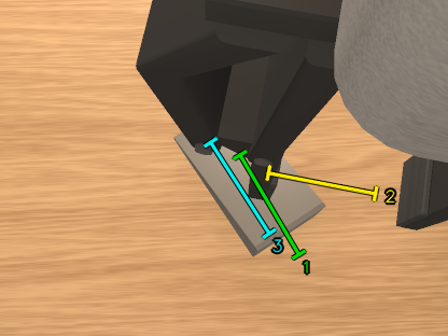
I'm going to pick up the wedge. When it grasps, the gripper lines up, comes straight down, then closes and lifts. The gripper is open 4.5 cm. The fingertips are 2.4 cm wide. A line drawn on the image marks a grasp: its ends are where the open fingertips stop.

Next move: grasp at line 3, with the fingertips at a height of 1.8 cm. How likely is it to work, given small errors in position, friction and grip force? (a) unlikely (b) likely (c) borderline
a
